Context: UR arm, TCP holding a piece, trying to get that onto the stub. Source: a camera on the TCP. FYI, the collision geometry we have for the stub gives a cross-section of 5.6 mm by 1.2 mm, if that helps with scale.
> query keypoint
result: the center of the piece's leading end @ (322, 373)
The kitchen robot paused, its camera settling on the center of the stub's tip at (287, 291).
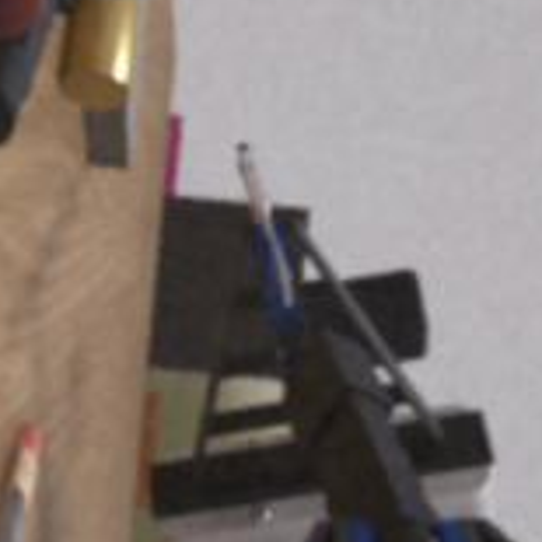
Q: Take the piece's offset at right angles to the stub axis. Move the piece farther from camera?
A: Yes
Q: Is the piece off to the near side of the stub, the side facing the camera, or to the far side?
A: near
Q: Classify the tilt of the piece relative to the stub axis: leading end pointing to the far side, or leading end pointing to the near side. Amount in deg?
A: Far side, 1 degree
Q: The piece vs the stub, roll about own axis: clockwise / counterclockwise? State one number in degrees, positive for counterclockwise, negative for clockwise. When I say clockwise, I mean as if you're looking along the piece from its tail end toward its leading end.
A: -33
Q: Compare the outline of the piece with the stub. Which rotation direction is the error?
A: Clockwise
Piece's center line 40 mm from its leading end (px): (372, 497)
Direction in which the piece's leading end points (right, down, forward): [-0.06, -0.28, 0.96]
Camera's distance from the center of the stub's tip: 22.4 cm
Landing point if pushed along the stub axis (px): (286, 268)
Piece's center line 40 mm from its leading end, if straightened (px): (368, 504)
